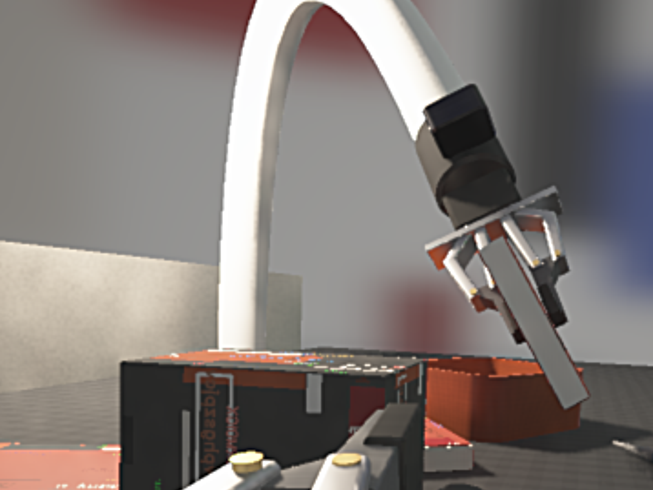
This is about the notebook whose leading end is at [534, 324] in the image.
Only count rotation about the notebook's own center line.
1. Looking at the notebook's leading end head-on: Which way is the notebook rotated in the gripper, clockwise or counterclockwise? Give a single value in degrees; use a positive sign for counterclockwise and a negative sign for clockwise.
4
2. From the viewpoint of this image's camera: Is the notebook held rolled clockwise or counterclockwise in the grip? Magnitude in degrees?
Counterclockwise, 4 degrees
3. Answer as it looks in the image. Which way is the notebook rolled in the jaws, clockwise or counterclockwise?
Counterclockwise
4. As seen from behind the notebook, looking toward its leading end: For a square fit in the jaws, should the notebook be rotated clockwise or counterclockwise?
Counterclockwise
